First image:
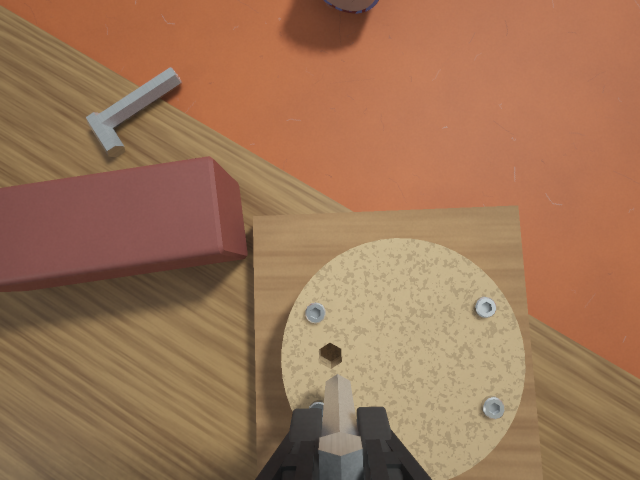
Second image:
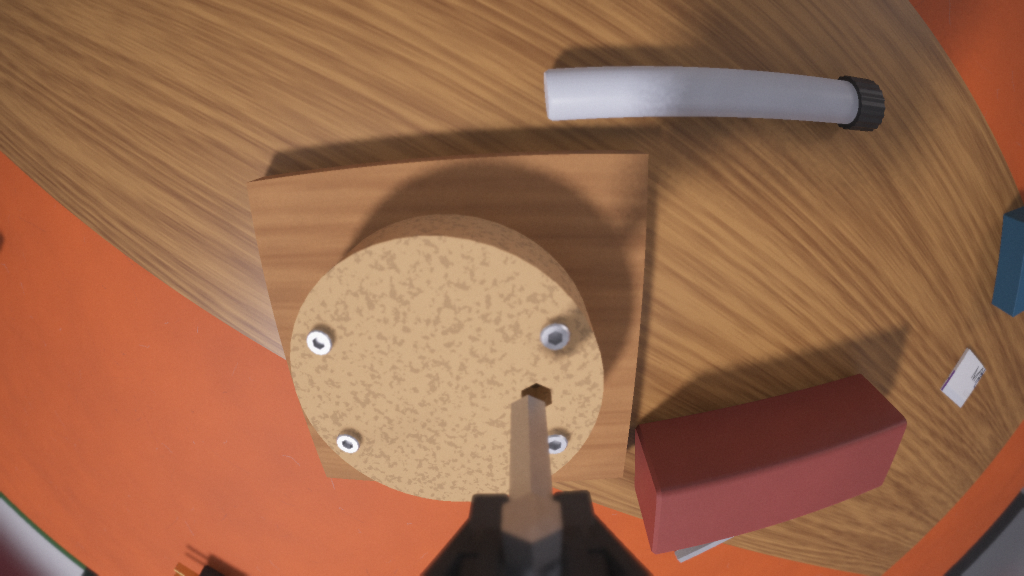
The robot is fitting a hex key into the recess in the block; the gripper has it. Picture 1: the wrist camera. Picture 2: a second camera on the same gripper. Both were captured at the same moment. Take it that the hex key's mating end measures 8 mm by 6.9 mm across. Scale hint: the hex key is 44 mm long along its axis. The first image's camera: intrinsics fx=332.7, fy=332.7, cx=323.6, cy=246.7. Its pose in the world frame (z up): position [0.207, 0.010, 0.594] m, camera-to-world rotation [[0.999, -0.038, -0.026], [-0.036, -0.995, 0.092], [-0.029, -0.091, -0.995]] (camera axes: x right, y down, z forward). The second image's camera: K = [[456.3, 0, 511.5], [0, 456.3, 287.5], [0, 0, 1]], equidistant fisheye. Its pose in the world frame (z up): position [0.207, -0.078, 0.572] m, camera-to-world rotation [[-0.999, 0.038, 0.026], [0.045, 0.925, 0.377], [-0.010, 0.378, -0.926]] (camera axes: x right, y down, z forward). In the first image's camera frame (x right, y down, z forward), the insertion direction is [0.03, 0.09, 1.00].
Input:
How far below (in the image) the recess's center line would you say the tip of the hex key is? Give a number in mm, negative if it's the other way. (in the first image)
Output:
6
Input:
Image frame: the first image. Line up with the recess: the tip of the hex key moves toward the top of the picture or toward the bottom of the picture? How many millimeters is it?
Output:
up, 6 mm
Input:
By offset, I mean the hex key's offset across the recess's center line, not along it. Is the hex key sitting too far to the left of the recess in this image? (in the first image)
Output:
No
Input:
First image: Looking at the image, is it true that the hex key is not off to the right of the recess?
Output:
No
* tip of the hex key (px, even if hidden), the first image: [338, 387]
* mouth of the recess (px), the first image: [330, 355]
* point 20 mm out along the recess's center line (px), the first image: [329, 373]
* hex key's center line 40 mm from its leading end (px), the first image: [341, 469]
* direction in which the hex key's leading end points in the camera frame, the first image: [0.03, 0.09, 1.00]
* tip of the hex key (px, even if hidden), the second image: [528, 409]
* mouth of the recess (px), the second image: [536, 397]
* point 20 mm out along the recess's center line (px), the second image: [540, 455]
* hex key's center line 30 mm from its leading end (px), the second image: [531, 524]
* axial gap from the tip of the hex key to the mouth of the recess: 12 mm
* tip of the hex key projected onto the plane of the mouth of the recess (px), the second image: [527, 376]
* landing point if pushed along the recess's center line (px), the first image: [337, 375]
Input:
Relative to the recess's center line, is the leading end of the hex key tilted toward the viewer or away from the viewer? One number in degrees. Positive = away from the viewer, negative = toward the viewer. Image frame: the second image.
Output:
0
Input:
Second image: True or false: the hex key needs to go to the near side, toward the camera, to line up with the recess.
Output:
False
